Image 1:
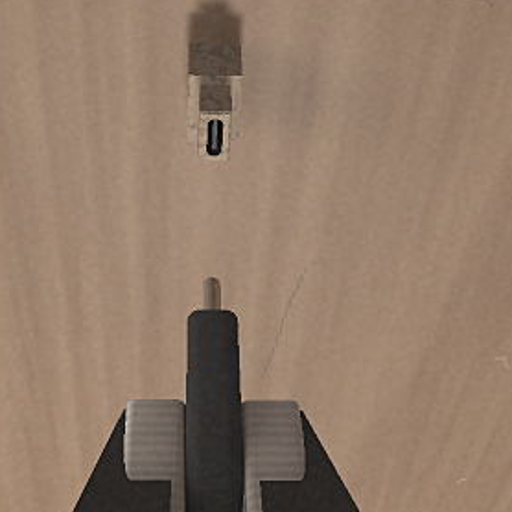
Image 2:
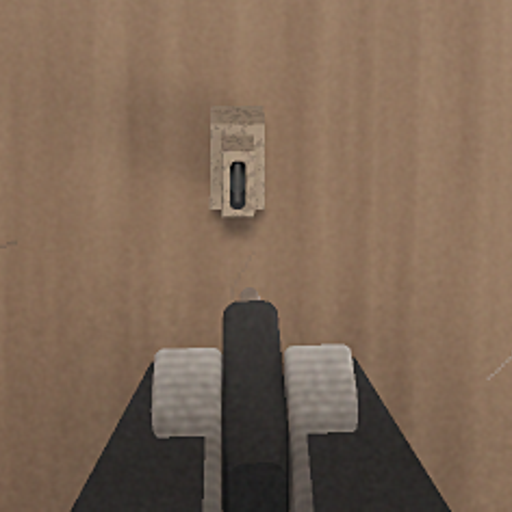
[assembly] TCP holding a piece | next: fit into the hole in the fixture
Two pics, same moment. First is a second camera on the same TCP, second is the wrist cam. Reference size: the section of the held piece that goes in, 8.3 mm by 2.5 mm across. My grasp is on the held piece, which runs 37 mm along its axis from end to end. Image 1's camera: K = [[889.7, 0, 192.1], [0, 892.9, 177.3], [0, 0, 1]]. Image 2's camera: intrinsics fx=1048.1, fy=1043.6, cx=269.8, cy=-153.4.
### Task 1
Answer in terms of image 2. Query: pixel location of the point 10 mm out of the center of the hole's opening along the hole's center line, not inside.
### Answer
[238, 210]
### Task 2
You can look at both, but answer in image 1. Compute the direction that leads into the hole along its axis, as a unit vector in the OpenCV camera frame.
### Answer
[0.00, -0.68, 0.73]
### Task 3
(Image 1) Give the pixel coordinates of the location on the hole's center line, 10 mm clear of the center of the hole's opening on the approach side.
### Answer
[215, 176]
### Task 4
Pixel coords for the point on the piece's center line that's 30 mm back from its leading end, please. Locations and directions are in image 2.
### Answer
[255, 462]
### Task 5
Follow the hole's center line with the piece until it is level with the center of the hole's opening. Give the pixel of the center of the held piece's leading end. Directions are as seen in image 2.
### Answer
[244, 198]
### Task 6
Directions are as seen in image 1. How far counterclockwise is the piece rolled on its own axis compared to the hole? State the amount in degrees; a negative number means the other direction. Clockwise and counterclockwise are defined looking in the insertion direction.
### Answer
0.7
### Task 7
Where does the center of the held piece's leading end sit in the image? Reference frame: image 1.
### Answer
[211, 294]
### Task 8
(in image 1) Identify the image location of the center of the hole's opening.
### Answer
[214, 137]
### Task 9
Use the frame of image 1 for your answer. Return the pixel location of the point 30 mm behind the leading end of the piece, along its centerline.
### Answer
[213, 491]
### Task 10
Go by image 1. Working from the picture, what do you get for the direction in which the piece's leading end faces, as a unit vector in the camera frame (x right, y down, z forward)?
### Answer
[0.00, -0.69, 0.72]
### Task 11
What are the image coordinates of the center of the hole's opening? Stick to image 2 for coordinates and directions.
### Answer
[237, 185]
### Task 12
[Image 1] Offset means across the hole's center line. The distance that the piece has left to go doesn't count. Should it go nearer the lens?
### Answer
No
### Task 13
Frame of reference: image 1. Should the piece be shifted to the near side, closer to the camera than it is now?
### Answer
No
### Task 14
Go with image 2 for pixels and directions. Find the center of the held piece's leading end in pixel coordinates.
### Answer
[249, 316]
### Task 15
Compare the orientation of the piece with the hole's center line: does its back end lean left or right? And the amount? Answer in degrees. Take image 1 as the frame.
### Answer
left, 0.1°
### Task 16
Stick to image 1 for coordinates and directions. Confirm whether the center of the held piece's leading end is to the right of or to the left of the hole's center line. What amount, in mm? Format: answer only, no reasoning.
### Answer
left, 1.1 mm
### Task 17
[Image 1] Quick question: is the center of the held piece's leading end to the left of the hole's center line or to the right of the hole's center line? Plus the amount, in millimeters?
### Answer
left, 1.1 mm
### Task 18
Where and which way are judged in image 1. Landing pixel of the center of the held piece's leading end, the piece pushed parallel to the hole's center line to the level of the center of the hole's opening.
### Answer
[208, 127]
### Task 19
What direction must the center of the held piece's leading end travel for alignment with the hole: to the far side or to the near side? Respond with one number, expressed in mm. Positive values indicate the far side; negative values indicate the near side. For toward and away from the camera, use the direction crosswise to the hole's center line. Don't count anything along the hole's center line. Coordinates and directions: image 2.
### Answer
-2.3
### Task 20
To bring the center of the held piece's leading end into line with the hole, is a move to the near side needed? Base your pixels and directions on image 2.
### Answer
yes
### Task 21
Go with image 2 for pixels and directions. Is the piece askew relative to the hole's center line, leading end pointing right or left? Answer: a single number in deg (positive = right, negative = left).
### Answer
-0.1
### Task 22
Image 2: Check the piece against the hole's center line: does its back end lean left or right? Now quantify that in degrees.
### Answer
right, 0.1°
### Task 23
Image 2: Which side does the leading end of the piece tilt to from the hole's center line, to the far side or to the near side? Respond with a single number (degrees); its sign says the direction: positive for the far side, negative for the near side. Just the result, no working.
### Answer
1.2
